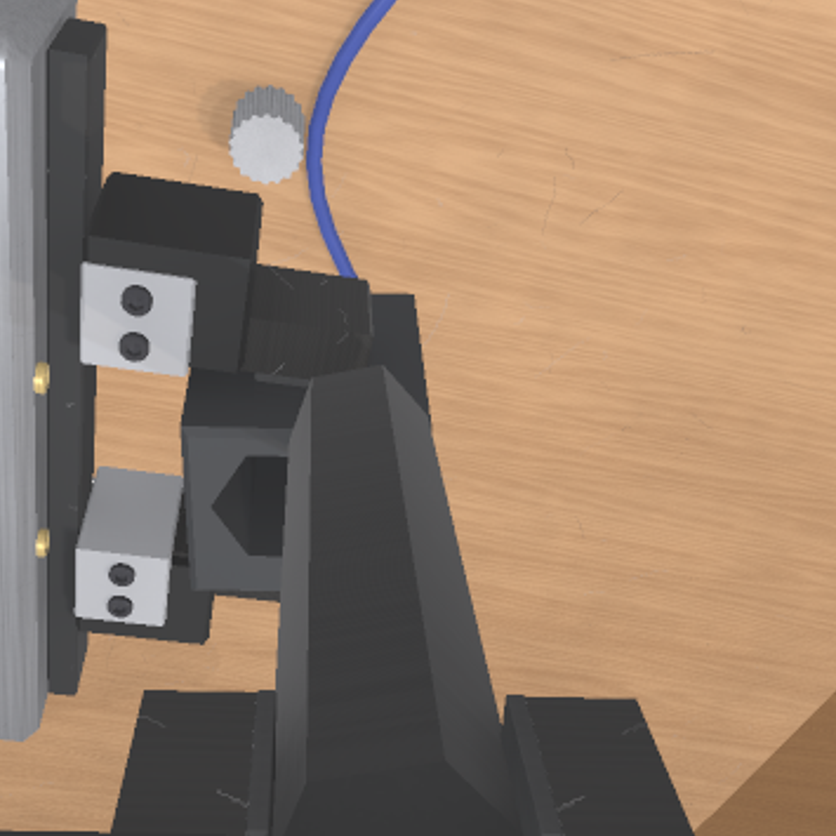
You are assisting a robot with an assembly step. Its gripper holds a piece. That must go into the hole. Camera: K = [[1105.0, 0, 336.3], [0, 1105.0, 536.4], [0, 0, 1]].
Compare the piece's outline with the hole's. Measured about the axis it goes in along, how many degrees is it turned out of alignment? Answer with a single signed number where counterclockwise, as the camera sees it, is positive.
+12.7 degrees
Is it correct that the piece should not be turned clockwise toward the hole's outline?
No
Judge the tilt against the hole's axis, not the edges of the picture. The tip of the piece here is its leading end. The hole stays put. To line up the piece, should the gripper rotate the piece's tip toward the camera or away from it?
Rotate the tip 11.8° toward the camera.
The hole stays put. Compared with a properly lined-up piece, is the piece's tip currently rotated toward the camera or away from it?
The tip is rotated 11.8° away from the camera.
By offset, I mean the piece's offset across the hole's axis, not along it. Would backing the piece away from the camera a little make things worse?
No
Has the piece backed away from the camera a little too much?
No
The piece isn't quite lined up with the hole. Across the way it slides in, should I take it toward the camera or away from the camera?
away
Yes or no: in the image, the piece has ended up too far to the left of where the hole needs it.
No
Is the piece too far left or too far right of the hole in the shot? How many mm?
Right, 11.6 mm
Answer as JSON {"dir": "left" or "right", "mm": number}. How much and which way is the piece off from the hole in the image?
{"dir": "right", "mm": 11.6}
